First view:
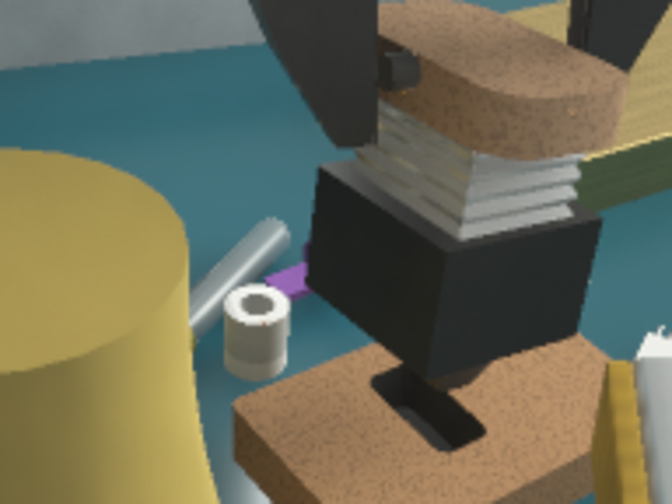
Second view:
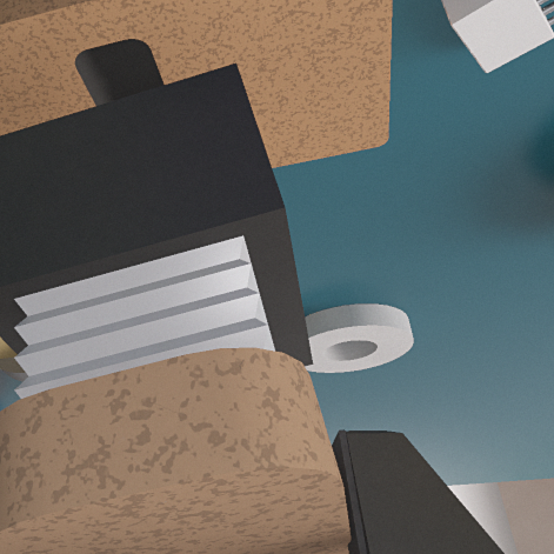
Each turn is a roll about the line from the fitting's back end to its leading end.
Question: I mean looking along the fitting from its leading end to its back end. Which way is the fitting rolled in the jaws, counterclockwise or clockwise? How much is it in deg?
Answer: Clockwise, 14°
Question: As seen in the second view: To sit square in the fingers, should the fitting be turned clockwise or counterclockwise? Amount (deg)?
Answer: Clockwise, 14°
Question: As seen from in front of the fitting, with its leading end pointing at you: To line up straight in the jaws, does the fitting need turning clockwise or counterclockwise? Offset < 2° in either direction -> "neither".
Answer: Counterclockwise
